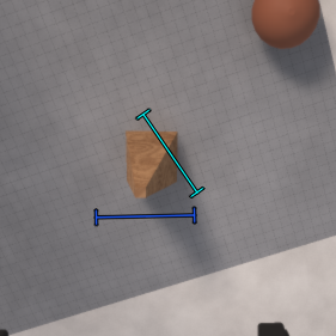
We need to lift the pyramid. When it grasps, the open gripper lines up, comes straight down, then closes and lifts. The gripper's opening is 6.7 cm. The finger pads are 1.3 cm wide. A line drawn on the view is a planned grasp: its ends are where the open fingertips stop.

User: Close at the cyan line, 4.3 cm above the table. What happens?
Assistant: It slips out as the fingers close.
